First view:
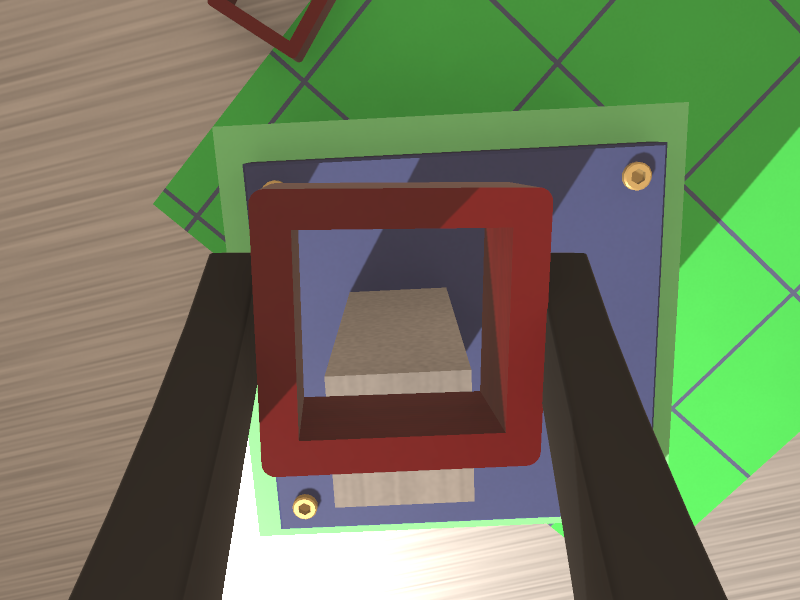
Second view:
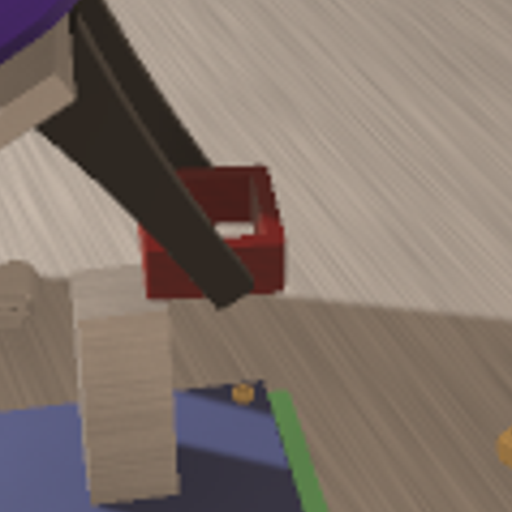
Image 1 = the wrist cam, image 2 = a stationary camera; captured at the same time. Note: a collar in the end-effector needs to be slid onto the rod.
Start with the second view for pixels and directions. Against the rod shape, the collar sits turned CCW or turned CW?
CW

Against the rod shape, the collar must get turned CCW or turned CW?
CCW

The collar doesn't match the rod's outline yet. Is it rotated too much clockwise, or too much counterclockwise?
It's rotated too much clockwise.

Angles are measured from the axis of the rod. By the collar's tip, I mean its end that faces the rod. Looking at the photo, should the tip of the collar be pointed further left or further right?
It should be pointed further right.

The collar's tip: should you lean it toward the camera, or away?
toward

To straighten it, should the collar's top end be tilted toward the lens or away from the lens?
Away from the lens, 5 degrees.

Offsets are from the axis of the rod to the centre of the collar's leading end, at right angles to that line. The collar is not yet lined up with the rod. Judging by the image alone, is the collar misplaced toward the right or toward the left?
Toward the right

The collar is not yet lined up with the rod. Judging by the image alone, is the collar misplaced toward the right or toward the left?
Toward the right

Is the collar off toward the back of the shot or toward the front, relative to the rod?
Toward the back
